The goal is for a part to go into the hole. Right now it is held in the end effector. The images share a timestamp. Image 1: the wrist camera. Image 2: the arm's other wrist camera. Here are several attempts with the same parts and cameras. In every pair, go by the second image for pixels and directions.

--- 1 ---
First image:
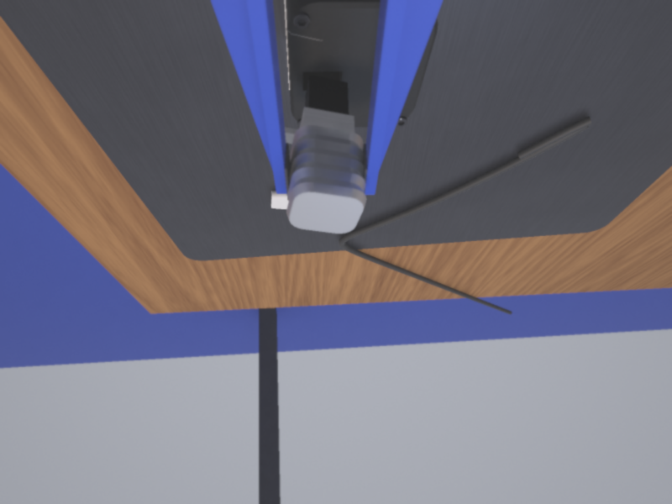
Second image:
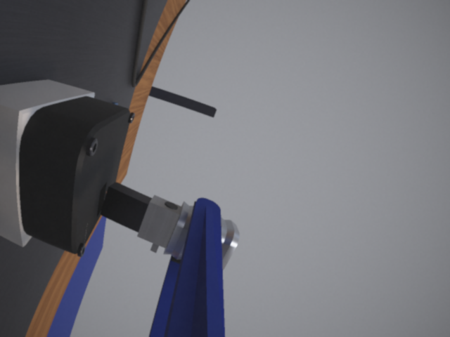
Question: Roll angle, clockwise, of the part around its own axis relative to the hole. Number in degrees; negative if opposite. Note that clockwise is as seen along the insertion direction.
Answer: 10.6

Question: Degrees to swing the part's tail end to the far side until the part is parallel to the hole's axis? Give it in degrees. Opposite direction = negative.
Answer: 3.6

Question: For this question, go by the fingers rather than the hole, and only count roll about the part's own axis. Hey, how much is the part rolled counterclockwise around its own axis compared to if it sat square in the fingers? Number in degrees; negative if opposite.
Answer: -12.1
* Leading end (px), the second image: (107, 197)
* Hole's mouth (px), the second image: (101, 199)
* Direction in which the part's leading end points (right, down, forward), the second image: [-0.90, -0.40, -0.16]

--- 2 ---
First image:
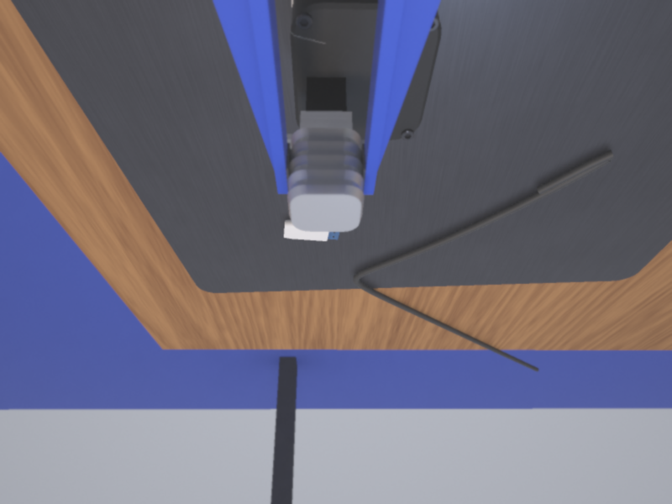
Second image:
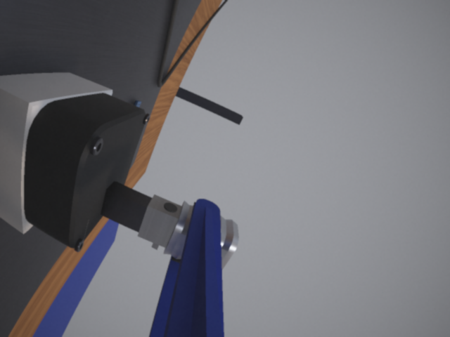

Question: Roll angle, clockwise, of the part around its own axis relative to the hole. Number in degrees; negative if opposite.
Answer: 0.0

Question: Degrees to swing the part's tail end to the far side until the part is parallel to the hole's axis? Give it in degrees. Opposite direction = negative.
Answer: 0.0

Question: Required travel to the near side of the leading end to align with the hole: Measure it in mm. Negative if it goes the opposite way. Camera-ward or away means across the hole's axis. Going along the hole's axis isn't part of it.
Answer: 0.0

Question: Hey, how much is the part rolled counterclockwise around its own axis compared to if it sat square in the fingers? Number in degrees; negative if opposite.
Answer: 0.0
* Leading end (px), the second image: (107, 197)
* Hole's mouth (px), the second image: (107, 197)
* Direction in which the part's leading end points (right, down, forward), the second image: [-0.90, -0.40, -0.16]

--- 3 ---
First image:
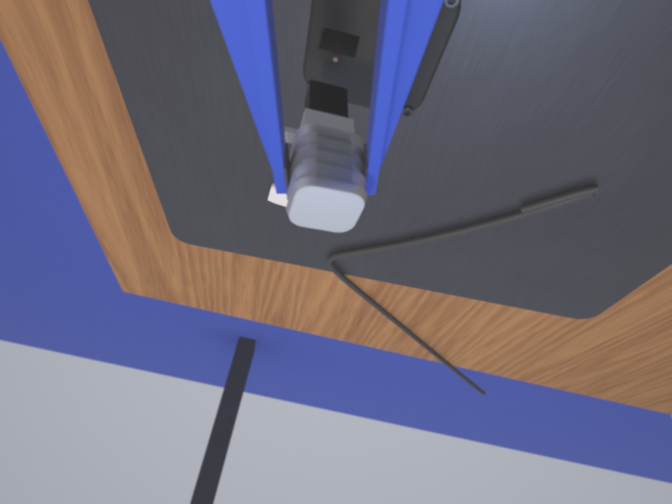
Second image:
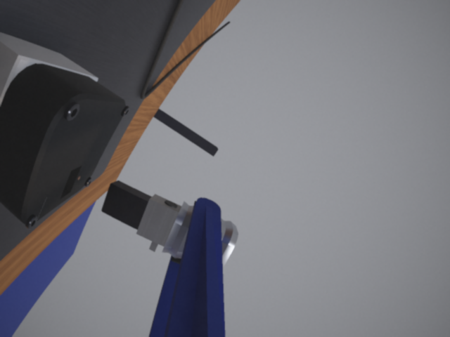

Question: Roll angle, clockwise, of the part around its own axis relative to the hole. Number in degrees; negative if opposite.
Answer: 6.0

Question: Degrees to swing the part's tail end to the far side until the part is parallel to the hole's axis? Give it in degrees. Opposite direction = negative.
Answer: 8.9

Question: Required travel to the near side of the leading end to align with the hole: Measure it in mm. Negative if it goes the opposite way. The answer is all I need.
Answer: 10.9

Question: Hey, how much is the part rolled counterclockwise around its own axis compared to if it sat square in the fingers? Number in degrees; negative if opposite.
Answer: -15.1
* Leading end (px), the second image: (109, 195)
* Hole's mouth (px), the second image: (70, 182)
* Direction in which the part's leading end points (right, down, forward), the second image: [-0.90, -0.42, -0.10]
